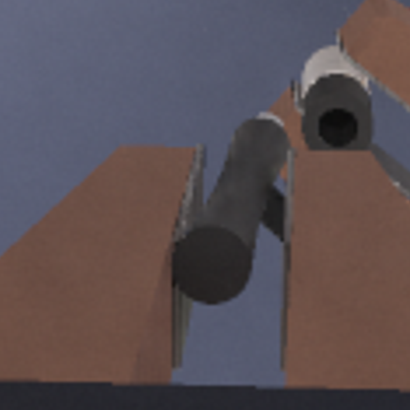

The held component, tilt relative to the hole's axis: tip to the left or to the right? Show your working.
Tip at [266, 131]
50 mm back along its center line: [212, 263]
If it were straight, that would be at [246, 313]
The difference has a component of 35.6 px to the left
At about 13.58 px/mm, that's 35.6 / 13.58 = 2.6 mm
Its back end leans asin(2.6 / 50) = 3° that way, so its tip points to the right
Answer: Right
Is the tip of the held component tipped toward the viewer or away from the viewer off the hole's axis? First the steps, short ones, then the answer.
Tip at [266, 131]
50 mm back along its center line: [212, 263]
If it were straight, that would be at [246, 313]
The difference has a component of 47.7 px toward the viewer
At about 12.81 px/mm, that's 47.7 / 12.81 = 3.7 mm
Its back end leans asin(3.7 / 50) = 4° that way, so its tip points away from the viewer
Answer: Away
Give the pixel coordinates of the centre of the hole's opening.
[337, 127]
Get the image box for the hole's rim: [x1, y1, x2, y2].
[317, 108, 358, 147]
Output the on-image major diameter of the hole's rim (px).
40
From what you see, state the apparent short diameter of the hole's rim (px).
39
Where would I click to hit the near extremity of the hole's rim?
[338, 108]
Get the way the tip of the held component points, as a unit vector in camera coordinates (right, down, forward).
[0.05, -0.14, 0.99]
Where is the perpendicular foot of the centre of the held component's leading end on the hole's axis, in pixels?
[338, 131]
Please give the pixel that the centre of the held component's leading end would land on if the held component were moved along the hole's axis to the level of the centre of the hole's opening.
[267, 127]
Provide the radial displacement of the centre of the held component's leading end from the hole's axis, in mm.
7.4
